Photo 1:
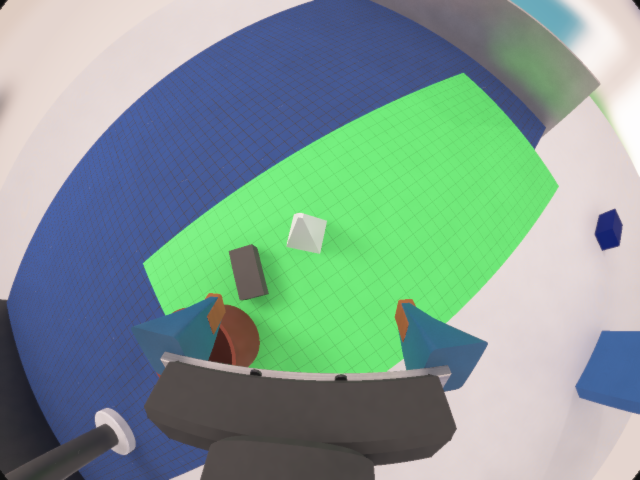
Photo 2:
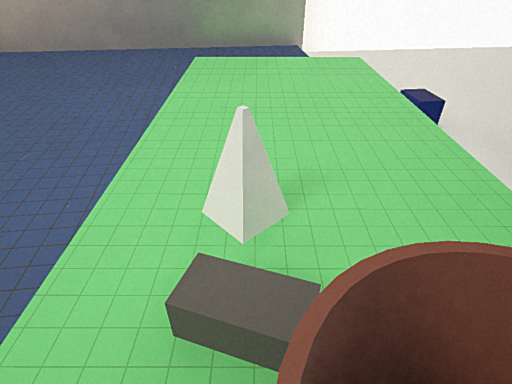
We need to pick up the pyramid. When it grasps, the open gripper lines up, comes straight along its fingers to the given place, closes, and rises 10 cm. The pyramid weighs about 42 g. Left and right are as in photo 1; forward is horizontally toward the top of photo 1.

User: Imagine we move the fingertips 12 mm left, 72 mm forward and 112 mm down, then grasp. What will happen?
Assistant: It's held firmly, and lifts cleanly.

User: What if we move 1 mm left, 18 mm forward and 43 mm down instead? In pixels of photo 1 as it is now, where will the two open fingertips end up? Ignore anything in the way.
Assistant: [244, 279] and [379, 283]

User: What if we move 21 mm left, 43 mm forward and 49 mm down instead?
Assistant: [226, 249] and [353, 252]
